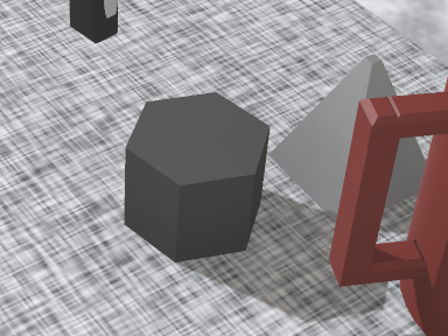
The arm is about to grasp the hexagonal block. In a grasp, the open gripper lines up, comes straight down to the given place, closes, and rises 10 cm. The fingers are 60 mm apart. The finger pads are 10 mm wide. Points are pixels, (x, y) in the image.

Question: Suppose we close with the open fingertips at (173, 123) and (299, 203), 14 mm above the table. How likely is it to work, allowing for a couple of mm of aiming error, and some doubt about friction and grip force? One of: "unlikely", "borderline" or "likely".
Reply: borderline
